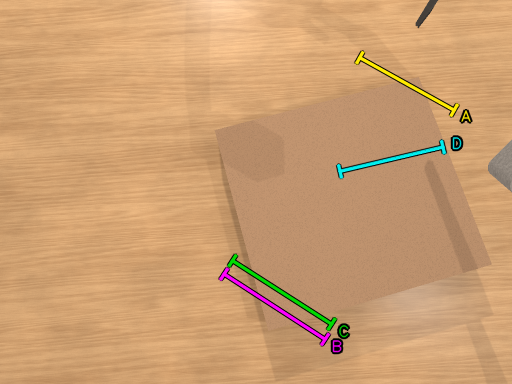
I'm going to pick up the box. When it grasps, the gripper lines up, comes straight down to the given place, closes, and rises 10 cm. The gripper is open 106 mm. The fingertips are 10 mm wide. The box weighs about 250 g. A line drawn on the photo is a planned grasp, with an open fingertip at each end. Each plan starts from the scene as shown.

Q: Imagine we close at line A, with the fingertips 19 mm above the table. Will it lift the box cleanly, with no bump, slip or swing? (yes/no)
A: no

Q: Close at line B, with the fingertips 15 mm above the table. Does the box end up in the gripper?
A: No
